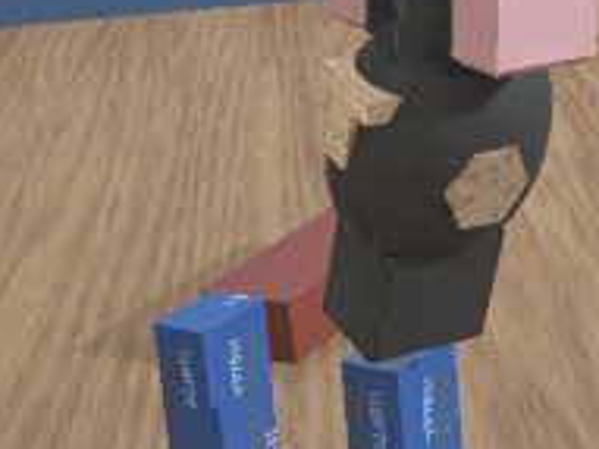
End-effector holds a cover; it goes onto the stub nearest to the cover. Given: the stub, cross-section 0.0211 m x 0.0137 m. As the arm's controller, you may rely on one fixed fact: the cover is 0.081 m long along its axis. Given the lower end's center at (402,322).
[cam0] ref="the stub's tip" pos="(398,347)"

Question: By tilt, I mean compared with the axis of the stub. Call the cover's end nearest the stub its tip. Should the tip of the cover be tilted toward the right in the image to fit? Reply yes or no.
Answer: yes
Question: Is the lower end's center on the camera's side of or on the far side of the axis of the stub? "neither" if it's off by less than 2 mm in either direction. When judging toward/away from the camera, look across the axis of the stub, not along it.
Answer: Camera's side
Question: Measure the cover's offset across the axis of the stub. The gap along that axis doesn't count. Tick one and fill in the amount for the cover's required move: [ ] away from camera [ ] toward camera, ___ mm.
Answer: Away from camera, 8 mm
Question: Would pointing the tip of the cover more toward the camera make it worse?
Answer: No
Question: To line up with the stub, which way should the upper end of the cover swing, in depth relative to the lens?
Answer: Away from the lens
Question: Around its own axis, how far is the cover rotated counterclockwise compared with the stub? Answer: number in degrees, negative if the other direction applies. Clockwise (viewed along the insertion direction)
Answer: -24
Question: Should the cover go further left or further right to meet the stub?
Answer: left
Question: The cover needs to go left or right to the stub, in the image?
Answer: Left
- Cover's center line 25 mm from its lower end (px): (422,215)
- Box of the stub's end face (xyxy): [340, 323, 454, 372]
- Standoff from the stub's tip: 8 mm
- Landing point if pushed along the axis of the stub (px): (405,361)
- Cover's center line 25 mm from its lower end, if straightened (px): (392,200)
